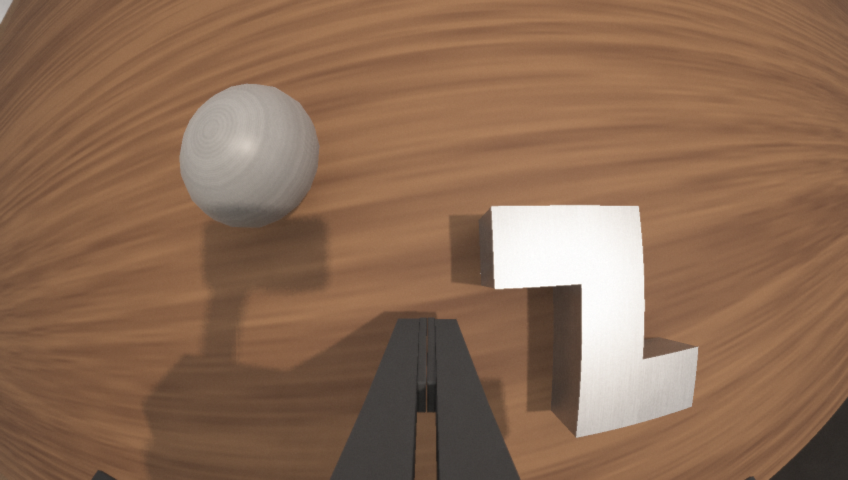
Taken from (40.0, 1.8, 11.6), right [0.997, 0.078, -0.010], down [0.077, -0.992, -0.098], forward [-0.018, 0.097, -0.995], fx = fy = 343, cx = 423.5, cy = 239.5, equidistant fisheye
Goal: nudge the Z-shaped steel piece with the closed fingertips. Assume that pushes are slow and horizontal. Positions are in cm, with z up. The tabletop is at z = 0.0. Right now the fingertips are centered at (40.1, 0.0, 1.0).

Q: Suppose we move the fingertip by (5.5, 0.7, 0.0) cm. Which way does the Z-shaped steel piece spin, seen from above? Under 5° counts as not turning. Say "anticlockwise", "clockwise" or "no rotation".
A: no rotation

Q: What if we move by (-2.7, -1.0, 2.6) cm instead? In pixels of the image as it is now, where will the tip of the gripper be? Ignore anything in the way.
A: (312, 374)

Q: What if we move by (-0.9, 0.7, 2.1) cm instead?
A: (391, 316)
